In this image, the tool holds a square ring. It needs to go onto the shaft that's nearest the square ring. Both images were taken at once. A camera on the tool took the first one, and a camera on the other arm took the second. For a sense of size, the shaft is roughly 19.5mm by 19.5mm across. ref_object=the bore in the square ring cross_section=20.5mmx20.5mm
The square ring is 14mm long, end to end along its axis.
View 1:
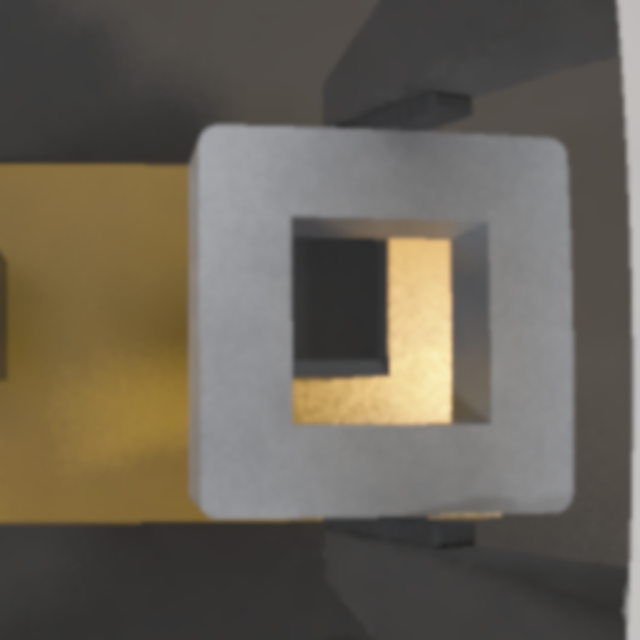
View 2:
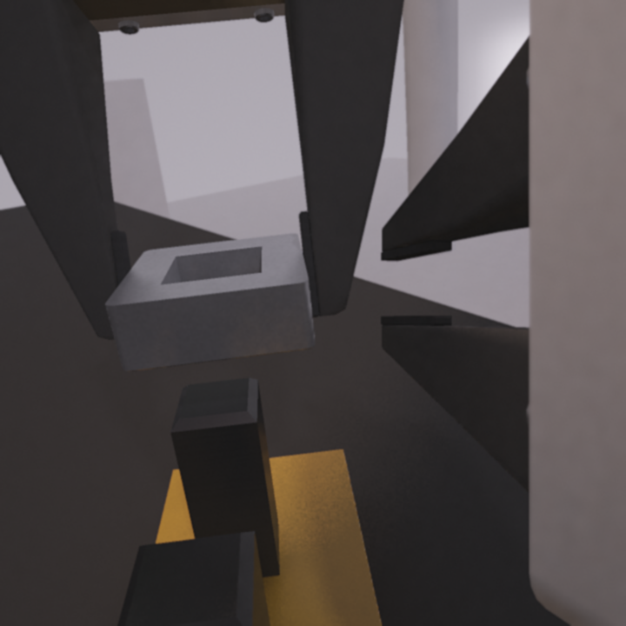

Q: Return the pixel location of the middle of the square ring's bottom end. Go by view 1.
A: [362, 330]

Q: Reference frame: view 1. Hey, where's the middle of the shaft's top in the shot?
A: [318, 298]

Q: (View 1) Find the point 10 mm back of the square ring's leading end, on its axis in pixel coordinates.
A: [383, 324]

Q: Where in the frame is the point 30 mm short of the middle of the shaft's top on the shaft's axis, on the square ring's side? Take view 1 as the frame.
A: [370, 275]

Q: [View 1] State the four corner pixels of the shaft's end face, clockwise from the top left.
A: [256, 236], [377, 238], [378, 360], [257, 360]

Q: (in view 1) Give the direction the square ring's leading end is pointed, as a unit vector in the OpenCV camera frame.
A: [-0.06, 0.01, 1.00]

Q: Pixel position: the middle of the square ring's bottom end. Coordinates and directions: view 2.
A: [225, 322]

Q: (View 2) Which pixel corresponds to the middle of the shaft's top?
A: [216, 397]

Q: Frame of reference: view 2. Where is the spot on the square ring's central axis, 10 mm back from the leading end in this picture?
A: [218, 281]

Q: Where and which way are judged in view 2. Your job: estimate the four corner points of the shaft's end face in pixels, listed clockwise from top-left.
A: [188, 384], [249, 377], [247, 410], [179, 418]

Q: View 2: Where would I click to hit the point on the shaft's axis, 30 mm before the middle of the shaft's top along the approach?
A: [194, 279]

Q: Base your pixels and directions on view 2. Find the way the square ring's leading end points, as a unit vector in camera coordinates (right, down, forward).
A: [0.10, 0.92, 0.39]

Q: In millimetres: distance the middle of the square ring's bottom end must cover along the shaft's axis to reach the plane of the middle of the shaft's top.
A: 18.4 mm

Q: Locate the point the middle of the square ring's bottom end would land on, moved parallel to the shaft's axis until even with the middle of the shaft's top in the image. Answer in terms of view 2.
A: [236, 391]

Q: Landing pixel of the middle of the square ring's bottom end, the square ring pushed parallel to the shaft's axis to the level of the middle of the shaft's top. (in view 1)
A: [331, 337]

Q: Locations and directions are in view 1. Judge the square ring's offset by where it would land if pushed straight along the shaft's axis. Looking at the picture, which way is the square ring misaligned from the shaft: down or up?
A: Down

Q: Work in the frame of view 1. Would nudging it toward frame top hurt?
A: No

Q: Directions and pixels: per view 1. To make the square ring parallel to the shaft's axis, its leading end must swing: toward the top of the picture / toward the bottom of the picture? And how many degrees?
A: 1° up

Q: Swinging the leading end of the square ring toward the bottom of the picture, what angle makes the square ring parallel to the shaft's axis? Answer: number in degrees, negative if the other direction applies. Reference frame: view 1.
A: -1

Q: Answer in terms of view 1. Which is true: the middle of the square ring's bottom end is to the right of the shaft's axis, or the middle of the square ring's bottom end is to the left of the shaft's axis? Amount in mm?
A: 1.6 mm right

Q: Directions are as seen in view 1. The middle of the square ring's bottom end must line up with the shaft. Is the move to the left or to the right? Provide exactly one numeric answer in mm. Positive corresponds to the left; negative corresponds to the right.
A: 1.6
